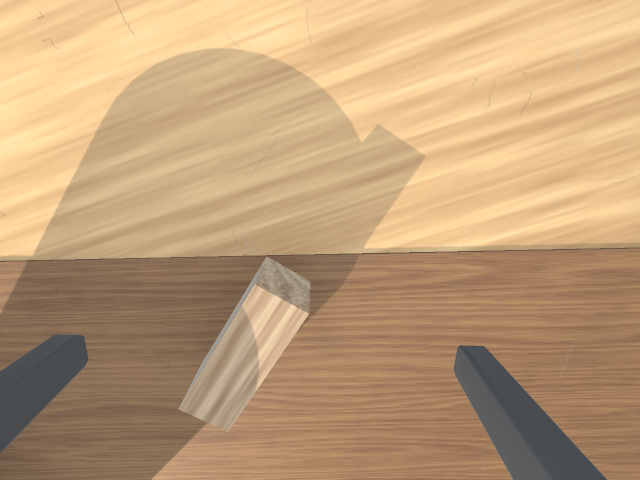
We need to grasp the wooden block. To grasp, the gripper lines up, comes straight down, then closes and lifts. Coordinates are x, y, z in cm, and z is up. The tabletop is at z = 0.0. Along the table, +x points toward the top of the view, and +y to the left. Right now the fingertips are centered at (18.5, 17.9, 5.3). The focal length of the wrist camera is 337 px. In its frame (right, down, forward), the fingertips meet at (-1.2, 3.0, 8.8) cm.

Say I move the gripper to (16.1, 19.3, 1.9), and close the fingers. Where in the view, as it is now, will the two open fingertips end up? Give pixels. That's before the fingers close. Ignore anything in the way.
(122, 347) and (376, 354)

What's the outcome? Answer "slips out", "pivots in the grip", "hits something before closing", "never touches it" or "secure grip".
secure grip

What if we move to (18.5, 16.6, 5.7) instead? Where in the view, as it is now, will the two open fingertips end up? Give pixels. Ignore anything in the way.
(129, 355) and (511, 366)
